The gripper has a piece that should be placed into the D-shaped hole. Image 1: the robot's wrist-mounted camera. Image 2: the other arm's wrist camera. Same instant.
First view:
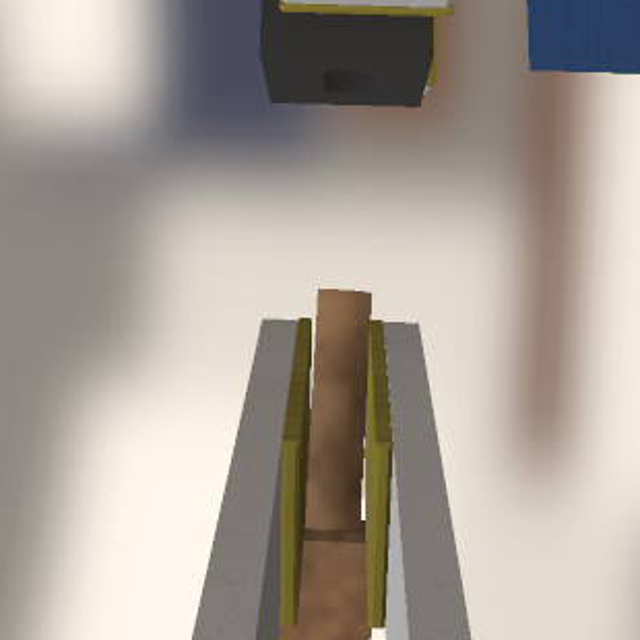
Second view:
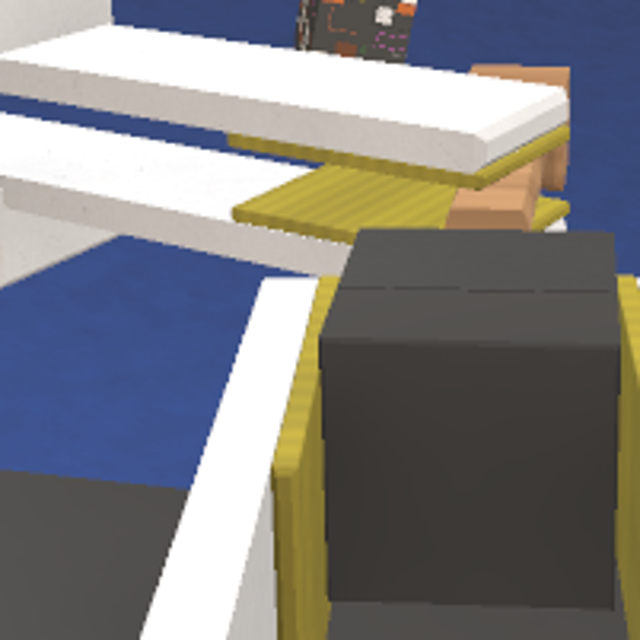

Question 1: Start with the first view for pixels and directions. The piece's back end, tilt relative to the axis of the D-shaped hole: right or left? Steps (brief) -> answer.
Tip at x=337, y=291
30 mm back along its center line: x=325, y=526
If it were straight, that would be at x=331, y=528
The difference has a component of 6.4 px left
At about 7.88 px/mm, that's 6.4 / 7.88 = 0.8 mm
Its back end leans asin(0.8 / 30) = 2° that way, so its tip points right
Final answer: left

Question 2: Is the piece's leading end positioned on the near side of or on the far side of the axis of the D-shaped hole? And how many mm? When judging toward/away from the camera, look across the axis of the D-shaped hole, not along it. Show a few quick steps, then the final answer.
The first view: tip at x=337, y=291, D-shaped hole at x=345, y=82
The second view: tip at x=486, y=232, D-shaped hole at x=485, y=346
Let g be the gap along the axis, d the offset away from the first view's camera, and s the offset to the right in the first view
s ≈ -0.3 mm
In the first view it looks 27.0 mm out along the axis: 0.95 g + 0.3 d = 27.0
In the second view it looks -1.4 mm across the axis (right is positive): 0.99 d + 0.12 s = -1.4
Solving: g = 28.9 mm, d = -1.4 mm
Final answer: 1.4 mm to the near side

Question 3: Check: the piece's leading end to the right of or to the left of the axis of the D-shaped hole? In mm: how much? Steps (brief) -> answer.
Tip at x=337, y=291, D-shaped hole at x=345, y=82
Gap along the axis ≈ 28.8 mm
Pushed straight in, it lands at x=343, y=79
Its miss has a component of 2.3 px left
Scale that way ≈ 7.39 px/mm
Offset = 2.3 / 7.39 = 0.3 mm
Final answer: 0.3 mm left
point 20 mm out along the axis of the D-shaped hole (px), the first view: x=342, y=227
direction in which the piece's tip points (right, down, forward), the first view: [0.05, -0.99, 0.10]
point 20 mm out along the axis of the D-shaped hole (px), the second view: x=496, y=265
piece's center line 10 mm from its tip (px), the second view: x=496, y=199
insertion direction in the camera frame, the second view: [-0.06, 0.29, -0.96]
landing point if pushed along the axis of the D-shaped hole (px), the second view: x=470, y=343

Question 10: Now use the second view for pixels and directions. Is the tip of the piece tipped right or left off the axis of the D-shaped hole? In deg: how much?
3° left

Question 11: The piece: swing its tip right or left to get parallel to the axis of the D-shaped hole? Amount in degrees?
3° right
